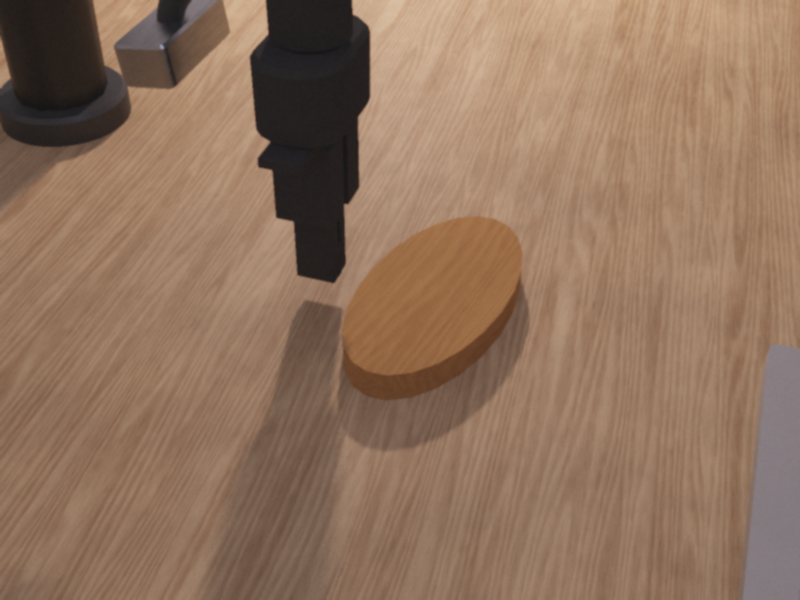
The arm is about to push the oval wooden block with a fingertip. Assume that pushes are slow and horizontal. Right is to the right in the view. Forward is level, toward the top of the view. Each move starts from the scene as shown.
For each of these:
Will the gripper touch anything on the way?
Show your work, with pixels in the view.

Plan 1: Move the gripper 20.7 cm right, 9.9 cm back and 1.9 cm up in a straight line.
Path of the gripper's tip: (321, 270) to (740, 370)
Height above the table: 1.3 cm to 3.2 cm
After 1.6 cm, a finger hits the oval wooden block at (360, 284).
Answer: Yes.

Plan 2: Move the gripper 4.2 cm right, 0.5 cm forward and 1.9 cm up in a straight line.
Path of the gripper's tip: (321, 270) to (396, 238)
Height above the table: 1.3 cm to 3.2 cm
Nothing is in the way.
Answer: No.

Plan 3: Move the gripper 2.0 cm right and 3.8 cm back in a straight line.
Path of the gripper's tip: (321, 270) to (355, 315)
Height above the table: 1.3 cm to 1.3 cm
After 2.1 cm, a finger hits the oval wooden block at (358, 292).
Answer: Yes.
